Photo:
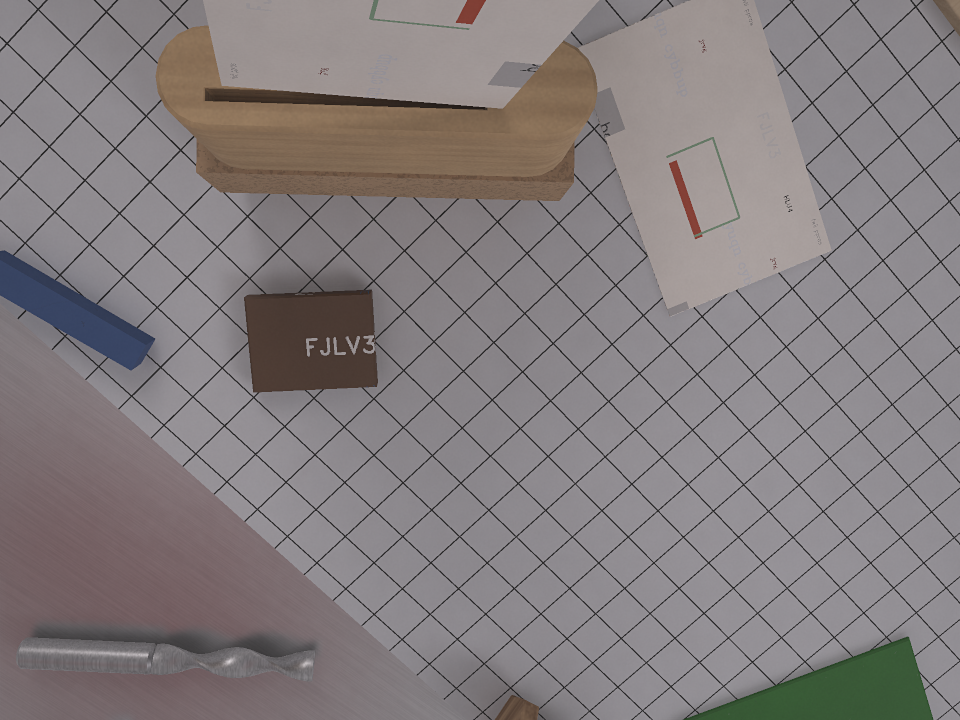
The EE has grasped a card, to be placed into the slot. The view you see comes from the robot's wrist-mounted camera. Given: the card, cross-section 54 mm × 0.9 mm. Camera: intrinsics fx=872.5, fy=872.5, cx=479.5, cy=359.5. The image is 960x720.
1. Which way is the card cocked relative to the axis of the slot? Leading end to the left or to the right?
Left
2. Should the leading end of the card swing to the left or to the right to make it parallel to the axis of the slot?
Right
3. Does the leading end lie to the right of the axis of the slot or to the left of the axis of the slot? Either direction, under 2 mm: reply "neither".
Right
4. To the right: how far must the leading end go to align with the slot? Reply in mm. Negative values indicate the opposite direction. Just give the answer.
-4
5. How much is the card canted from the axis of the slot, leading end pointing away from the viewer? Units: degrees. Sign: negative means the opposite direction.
3
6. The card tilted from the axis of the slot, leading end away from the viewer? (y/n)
Yes
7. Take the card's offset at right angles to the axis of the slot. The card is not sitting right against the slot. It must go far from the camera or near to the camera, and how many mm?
Far from the camera, by 2 mm.
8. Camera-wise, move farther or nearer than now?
Farther
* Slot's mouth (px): (347, 98)
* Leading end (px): (367, 95)
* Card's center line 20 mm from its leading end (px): (378, 61)
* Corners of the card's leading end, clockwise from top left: (229, 81), (495, 103), (495, 108), (229, 86)
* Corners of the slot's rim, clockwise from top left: (204, 87), (487, 96), (487, 109), (204, 100)
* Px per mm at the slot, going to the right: 5.1
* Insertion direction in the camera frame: [-0.06, 0.01, 1.00]
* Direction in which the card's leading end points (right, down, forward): [-0.22, 0.00, 0.98]
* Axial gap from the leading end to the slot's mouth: 5 mm
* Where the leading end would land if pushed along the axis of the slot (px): (368, 102)
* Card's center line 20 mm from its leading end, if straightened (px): (358, 59)
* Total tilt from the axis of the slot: 10°
